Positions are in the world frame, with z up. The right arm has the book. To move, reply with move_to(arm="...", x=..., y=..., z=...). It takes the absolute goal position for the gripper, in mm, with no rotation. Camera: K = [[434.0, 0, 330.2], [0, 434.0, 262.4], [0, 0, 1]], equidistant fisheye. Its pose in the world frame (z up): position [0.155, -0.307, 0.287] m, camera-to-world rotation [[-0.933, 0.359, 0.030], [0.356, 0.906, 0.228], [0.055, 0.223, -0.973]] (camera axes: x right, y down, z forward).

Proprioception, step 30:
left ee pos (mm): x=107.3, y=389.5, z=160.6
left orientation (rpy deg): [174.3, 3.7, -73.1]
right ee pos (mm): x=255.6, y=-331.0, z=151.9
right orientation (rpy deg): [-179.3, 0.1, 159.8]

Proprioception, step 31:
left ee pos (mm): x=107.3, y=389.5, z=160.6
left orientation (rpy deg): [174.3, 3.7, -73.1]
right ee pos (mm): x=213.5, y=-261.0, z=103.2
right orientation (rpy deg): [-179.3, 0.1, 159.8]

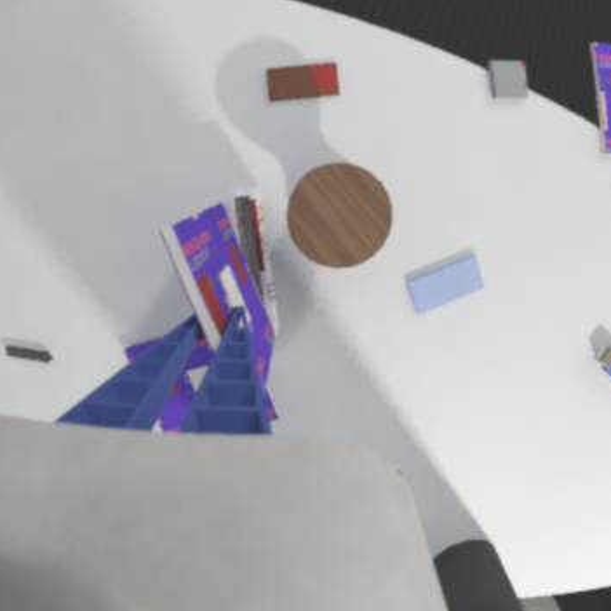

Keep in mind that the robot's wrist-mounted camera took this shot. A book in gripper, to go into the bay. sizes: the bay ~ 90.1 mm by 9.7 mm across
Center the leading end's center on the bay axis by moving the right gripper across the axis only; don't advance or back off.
move_to(arm="right", x=209.5, y=-259.4, z=103.2)
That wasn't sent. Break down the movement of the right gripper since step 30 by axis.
x=-42.1, y=70.0, z=-48.7
